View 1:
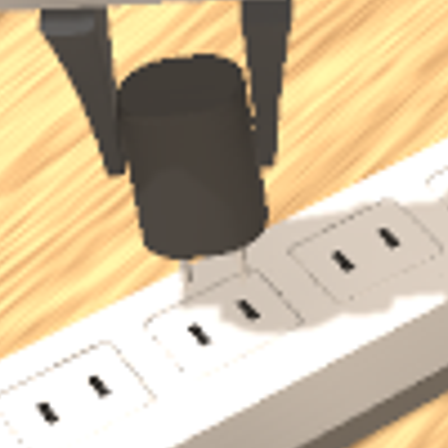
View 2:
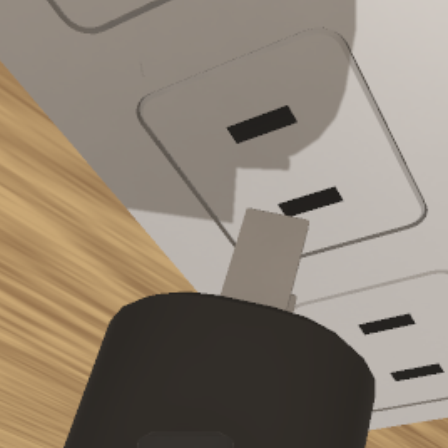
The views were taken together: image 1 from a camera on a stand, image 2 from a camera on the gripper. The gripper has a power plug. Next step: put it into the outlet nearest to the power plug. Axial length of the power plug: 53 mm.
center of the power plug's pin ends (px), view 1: x=216, y=280
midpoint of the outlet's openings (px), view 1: x=223, y=322
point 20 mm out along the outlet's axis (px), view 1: x=214, y=259
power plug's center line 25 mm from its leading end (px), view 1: x=199, y=190
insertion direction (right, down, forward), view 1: [0.01, 0.80, 0.59]
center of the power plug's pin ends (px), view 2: x=273, y=256
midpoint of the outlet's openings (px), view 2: x=287, y=165
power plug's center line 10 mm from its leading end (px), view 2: x=251, y=333
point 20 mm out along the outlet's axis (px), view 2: x=272, y=307
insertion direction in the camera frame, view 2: [0.13, -0.86, 0.50]
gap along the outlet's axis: 13 mm
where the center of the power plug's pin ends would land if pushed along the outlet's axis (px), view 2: x=282, y=166
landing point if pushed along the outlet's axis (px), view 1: x=222, y=321
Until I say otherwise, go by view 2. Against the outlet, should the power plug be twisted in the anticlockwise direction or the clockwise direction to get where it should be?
anticlockwise
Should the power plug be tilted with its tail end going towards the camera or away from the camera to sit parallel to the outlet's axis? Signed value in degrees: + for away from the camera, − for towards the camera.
-2
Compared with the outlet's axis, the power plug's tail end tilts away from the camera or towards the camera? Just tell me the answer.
away
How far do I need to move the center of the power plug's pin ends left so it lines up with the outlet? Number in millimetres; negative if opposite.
0
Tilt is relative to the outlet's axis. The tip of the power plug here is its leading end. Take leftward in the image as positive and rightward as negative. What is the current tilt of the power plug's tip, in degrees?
-8°
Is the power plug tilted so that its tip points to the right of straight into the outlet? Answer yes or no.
yes
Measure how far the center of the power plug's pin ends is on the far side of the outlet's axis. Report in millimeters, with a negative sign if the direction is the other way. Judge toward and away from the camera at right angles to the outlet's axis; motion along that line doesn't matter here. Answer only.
0
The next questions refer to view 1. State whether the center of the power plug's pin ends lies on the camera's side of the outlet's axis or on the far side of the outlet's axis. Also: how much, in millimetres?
0 mm
